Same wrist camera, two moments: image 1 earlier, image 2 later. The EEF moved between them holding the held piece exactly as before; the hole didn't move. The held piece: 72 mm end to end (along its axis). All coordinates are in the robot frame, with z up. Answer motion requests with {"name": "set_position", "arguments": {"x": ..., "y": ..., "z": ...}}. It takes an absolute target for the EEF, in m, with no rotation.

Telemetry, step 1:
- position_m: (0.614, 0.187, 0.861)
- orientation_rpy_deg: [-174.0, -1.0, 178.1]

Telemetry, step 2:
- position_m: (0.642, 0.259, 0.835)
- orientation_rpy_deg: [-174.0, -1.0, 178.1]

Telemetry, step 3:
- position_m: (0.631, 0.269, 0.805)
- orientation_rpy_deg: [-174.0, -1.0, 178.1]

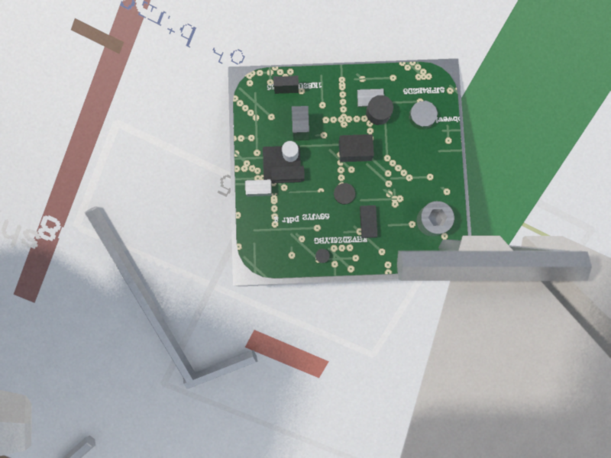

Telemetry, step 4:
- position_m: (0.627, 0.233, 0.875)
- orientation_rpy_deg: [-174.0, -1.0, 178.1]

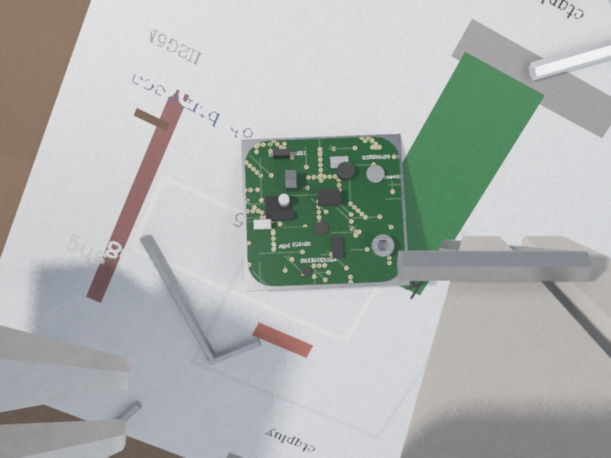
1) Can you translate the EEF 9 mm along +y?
{"name": "set_position", "arguments": {"x": 0.627, "y": 0.242, "z": 0.875}}

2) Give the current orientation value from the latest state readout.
[-174.0, -1.0, 178.1]

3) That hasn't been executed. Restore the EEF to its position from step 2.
{"name": "set_position", "arguments": {"x": 0.642, "y": 0.259, "z": 0.835}}
